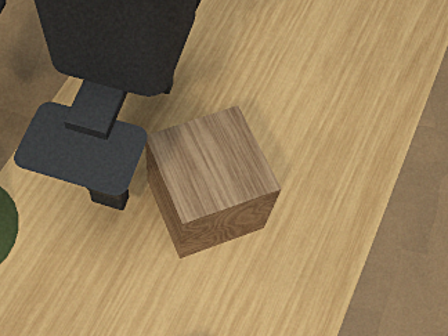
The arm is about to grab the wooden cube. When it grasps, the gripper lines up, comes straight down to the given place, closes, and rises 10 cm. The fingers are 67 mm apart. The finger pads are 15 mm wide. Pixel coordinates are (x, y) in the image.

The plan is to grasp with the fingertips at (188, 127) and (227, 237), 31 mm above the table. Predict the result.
It's held firmly, and lifts cleanly.
